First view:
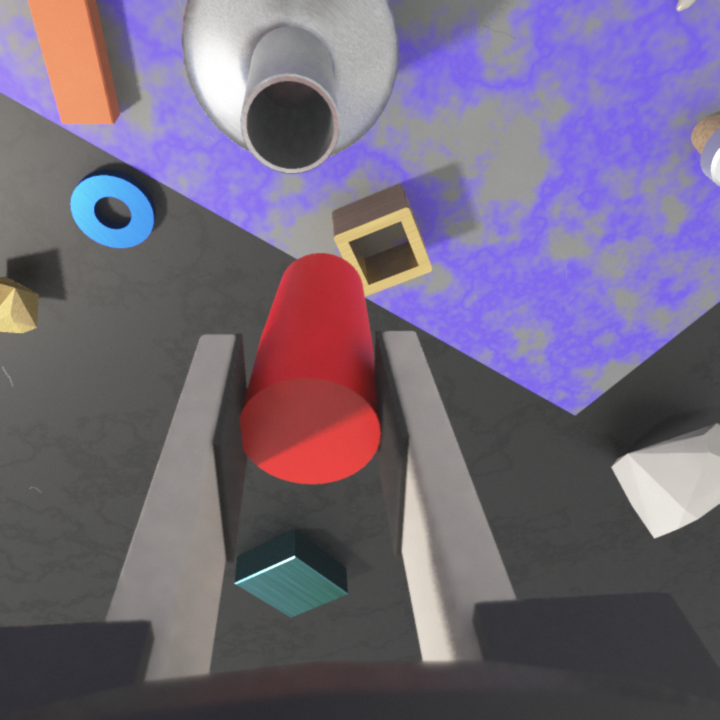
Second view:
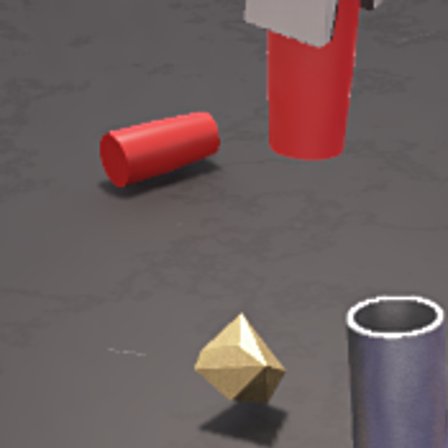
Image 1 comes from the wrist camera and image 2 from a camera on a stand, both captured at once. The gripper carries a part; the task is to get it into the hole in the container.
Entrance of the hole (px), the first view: (290, 127)
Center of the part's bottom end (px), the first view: (321, 290)
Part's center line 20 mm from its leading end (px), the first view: (316, 348)
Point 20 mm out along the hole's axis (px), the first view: (289, 162)
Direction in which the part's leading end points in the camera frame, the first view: [0.00, -0.59, 0.81]
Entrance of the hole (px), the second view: (395, 316)
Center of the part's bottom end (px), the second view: (306, 147)
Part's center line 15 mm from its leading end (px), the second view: (309, 81)
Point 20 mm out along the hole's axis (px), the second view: (392, 234)
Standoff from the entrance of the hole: 41 mm
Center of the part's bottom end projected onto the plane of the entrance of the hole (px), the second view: (316, 315)
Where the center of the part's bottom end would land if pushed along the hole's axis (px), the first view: (317, 197)

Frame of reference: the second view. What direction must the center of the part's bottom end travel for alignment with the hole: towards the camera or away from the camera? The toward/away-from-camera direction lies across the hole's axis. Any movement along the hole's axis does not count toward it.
Towards

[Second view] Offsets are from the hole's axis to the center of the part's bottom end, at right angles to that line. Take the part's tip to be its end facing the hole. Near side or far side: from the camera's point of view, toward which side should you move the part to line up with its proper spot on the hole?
Near side

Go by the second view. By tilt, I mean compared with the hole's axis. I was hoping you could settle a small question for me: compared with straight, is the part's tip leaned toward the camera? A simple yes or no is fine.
Yes

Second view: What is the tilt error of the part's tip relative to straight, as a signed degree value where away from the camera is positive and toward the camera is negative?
-2°

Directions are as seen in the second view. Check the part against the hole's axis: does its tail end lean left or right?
Right

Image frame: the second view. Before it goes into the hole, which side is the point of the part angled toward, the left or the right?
It's angled toward the left.

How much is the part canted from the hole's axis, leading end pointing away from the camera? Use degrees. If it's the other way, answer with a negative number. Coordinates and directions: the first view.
5

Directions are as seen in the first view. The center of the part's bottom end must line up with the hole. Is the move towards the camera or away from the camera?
Towards

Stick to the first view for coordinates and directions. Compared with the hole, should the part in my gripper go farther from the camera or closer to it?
It should go closer to the camera.

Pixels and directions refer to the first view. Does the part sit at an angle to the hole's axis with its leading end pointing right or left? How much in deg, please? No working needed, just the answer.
4° right

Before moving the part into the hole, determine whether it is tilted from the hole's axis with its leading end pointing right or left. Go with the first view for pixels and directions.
Right
